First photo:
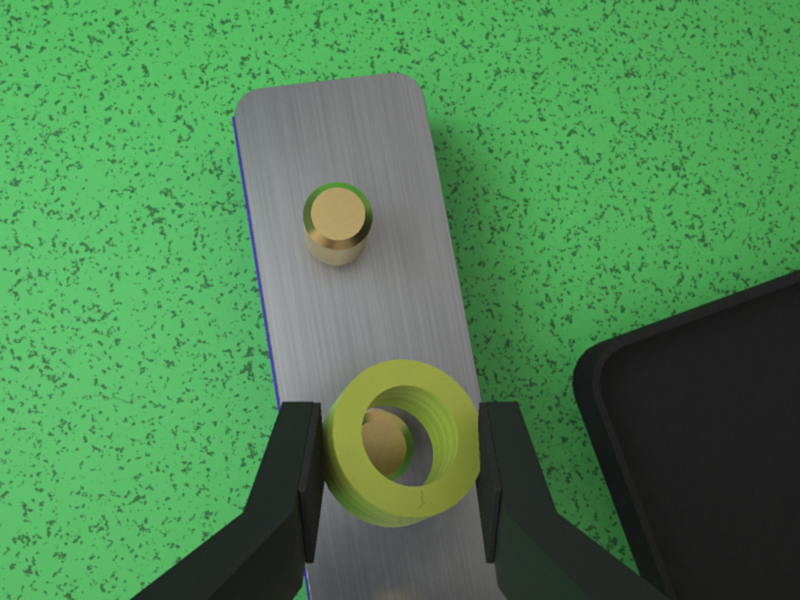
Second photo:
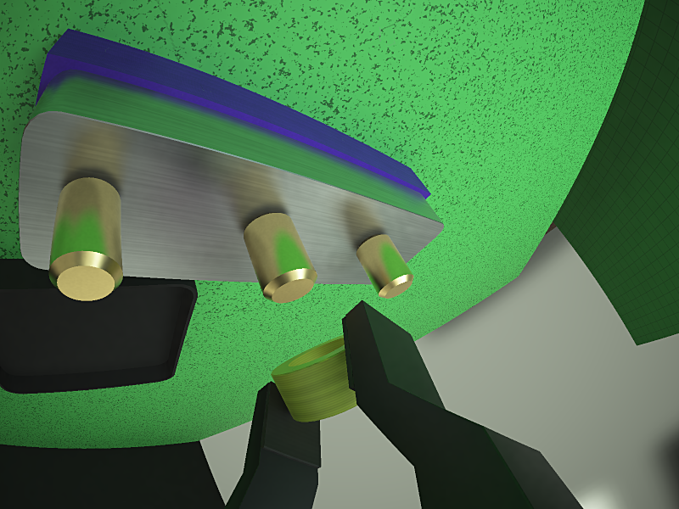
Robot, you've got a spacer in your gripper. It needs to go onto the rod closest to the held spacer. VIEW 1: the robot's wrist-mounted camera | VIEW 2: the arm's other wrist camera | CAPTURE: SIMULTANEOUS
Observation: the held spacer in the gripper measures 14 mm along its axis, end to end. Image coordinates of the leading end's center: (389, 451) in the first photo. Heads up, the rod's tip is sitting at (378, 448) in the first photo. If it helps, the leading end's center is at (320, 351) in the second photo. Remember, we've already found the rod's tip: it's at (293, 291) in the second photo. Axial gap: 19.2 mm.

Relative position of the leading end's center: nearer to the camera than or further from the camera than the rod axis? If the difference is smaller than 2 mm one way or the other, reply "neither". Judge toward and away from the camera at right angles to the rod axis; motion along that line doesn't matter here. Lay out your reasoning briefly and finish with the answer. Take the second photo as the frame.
Leading end at (320, 351), rod at (293, 291)
Gap along the axis ≈ 19.2 mm
Pushed straight on, it lands at (294, 292)
Its miss has a component of 1.9 px further from the camera
Scale that way ≈ 1.43 px/mm
Offset = 1.9 / 1.43 = 1.3 mm
Answer: neither

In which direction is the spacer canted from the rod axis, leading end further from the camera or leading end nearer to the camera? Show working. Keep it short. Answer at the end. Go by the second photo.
If it were straight, the spacer would be seen about 76° from end-on
It's seen about 98° from end-on
Its back end leans 98 - 76 = 22° further from the camera, so its leading end points nearer to the camera
Answer: Nearer

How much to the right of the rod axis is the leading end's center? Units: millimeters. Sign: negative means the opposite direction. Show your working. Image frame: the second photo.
Leading end at (320, 351), rod at (293, 291)
Gap along the axis ≈ 19.2 mm
Pushed straight on, it lands at (294, 292)
Its miss has a component of 0.9 px to the right
Scale that way ≈ 3.39 px/mm
Offset = 0.9 / 3.39 = 0.3 mm
Answer: 0.3
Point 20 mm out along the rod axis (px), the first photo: (387, 457)
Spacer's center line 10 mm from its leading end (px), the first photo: (404, 439)
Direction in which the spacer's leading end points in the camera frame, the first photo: [-0.31, 0.42, 0.85]
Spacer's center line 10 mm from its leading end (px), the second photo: (335, 382)
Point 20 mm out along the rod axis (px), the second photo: (319, 353)
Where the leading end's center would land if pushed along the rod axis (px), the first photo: (381, 442)
